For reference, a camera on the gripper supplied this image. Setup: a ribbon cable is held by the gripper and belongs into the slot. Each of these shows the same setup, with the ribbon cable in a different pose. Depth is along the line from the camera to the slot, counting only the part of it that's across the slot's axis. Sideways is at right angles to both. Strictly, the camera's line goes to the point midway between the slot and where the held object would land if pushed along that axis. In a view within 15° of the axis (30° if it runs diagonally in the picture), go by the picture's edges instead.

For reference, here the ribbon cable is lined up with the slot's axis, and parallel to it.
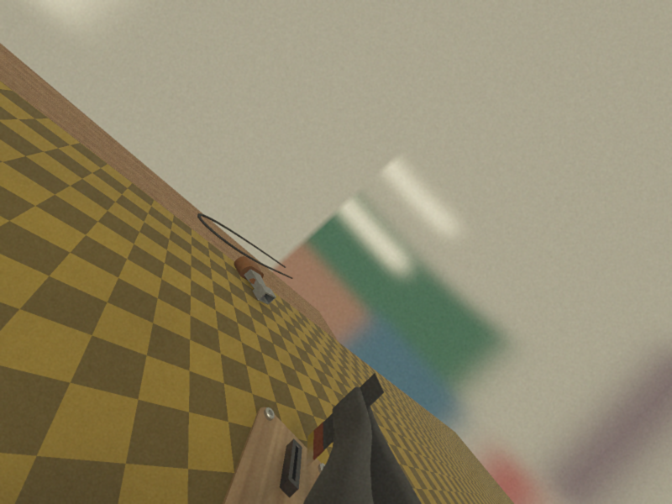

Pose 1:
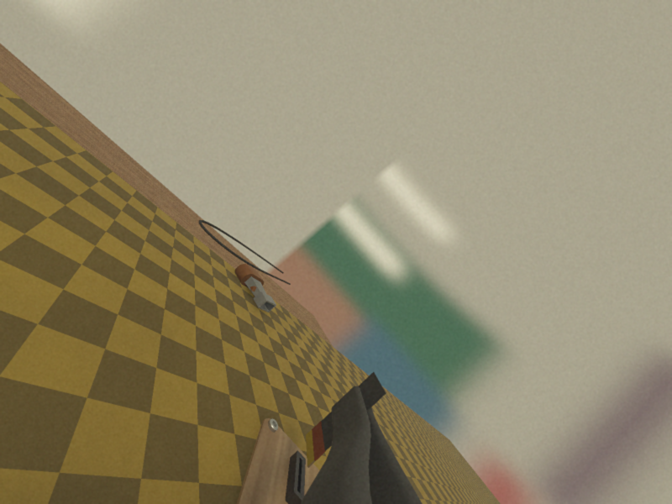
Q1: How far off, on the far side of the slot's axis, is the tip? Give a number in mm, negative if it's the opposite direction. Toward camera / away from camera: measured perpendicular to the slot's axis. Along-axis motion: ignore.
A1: -5.7
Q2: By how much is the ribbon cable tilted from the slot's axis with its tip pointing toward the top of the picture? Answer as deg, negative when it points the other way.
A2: 0.0
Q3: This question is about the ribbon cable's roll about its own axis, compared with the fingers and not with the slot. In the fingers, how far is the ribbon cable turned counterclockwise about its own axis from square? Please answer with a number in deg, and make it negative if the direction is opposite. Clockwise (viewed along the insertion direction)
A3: 6.1
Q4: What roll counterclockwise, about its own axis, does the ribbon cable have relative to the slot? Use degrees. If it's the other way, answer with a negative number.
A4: 6.0
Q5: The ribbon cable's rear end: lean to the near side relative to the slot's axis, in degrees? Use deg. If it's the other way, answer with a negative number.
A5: 0.0
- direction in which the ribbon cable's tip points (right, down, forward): [-0.75, 0.66, -0.08]
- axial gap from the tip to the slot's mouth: 10.6 mm

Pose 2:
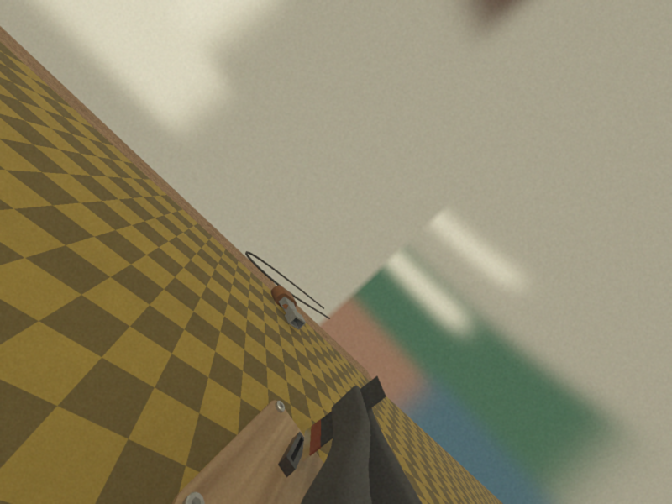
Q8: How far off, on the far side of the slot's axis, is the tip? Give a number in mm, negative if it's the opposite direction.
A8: -3.6
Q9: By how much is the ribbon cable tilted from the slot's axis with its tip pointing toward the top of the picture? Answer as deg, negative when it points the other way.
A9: 5.5
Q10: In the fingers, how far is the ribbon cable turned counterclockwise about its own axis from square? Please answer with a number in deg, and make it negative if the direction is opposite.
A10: -0.1
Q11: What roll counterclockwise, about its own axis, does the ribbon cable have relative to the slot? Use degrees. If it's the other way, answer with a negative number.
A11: 16.2
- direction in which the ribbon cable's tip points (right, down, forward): [-0.80, 0.60, -0.03]
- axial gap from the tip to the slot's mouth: 5.1 mm

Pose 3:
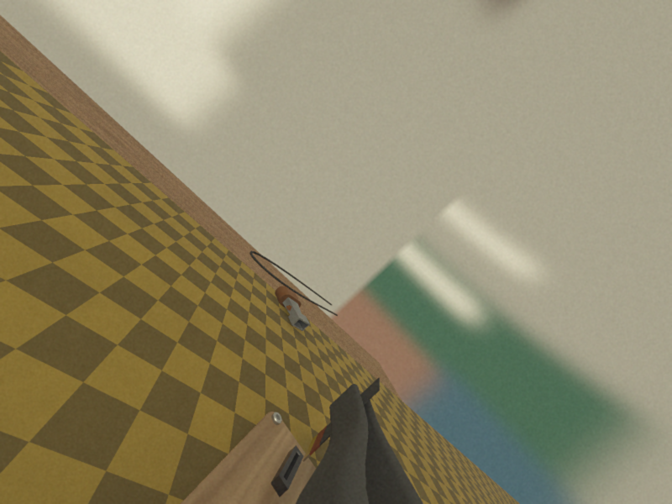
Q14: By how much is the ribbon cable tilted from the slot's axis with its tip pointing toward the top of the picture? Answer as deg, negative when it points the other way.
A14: 0.0
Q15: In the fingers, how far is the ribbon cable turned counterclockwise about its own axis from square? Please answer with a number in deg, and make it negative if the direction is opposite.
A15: -16.6
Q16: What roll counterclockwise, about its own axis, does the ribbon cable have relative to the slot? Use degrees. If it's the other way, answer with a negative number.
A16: 0.0
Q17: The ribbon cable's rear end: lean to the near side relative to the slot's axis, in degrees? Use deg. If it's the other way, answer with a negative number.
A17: 0.0
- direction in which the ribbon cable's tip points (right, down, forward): [-0.73, 0.68, -0.01]
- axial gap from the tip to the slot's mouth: 10.4 mm

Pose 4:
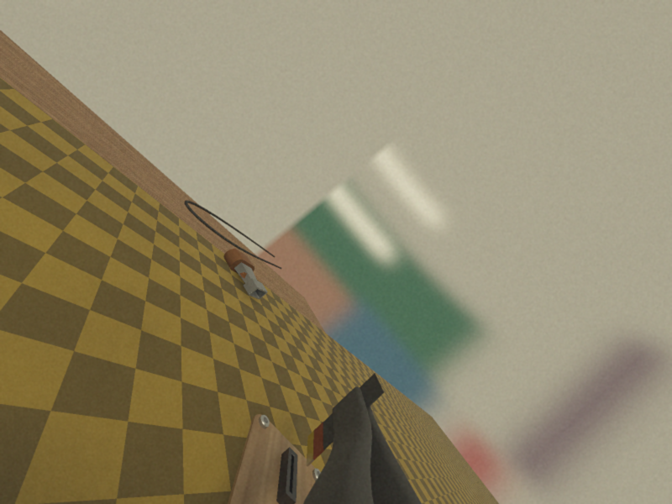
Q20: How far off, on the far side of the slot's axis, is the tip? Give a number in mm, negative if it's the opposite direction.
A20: 0.7
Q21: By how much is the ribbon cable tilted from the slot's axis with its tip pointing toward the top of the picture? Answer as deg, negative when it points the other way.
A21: -1.6
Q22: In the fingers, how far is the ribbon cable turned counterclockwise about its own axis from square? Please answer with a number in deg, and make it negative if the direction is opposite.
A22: 0.0
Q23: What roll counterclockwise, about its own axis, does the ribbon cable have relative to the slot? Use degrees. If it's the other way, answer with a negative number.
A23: -4.3
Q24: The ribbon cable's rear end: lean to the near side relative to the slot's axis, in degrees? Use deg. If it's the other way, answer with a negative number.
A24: 1.2
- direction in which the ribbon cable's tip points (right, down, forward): [-0.74, 0.67, -0.05]
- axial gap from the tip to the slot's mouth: 10.6 mm

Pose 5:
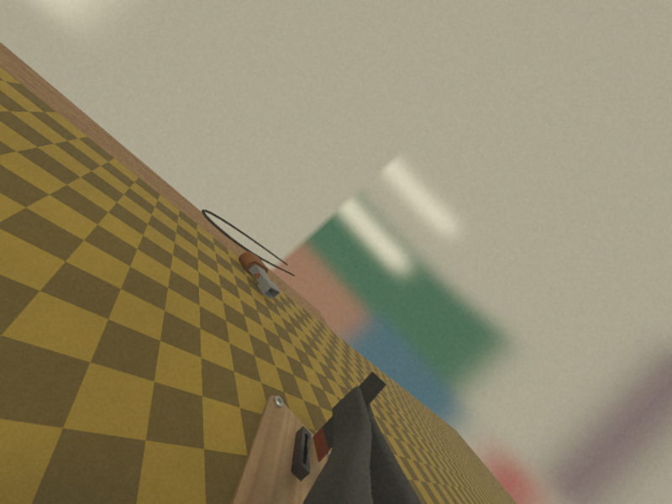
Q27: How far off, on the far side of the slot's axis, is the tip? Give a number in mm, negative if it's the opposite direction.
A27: -5.5
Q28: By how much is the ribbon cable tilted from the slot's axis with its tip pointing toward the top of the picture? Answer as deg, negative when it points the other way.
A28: -4.6
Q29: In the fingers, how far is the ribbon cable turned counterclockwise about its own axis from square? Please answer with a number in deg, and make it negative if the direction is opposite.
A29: 0.1
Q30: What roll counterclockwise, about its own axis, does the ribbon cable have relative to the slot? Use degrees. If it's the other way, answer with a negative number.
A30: 0.0
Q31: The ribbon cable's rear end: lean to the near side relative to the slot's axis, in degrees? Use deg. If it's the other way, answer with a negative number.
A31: -10.5
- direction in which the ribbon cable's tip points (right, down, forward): [-0.72, 0.64, -0.25]
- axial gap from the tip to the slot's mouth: 1.9 mm

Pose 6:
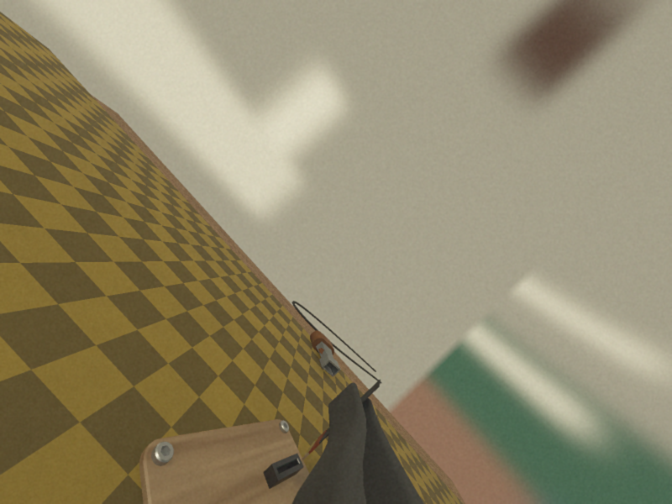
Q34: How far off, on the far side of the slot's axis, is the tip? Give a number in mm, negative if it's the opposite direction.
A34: 2.3
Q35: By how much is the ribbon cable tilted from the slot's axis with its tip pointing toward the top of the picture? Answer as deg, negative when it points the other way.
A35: 0.0
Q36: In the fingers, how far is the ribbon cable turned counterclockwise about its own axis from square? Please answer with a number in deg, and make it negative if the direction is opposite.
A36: -23.3
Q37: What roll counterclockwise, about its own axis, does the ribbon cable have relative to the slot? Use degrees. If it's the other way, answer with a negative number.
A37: 14.3
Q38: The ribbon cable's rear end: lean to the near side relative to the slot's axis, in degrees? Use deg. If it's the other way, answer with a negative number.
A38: 0.0
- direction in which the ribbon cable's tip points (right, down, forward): [-0.74, 0.67, -0.05]
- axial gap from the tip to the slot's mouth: 9.9 mm

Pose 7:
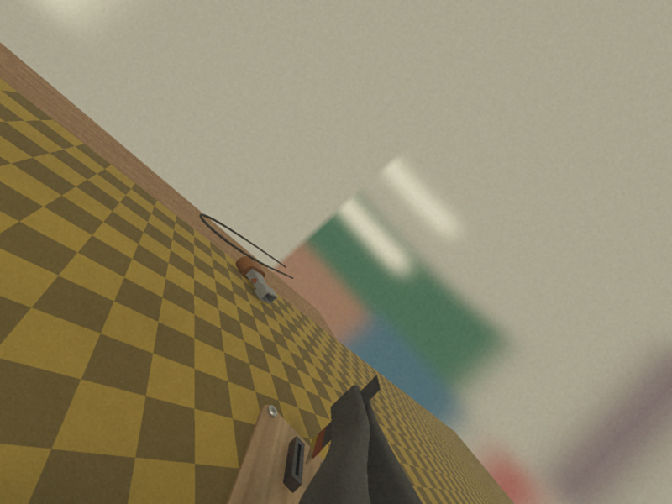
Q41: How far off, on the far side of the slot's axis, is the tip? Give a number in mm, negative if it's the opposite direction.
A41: -1.4
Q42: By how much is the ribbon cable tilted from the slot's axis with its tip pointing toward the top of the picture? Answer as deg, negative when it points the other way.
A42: -1.9
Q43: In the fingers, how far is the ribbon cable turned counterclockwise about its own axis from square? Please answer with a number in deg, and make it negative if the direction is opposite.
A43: -11.7
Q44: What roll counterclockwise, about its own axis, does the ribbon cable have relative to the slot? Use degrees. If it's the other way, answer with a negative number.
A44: -11.7
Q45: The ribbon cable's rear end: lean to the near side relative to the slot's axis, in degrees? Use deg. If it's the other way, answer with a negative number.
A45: 1.4
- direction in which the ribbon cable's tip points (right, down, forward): [-0.71, 0.70, -0.05]
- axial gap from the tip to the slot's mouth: 6.5 mm
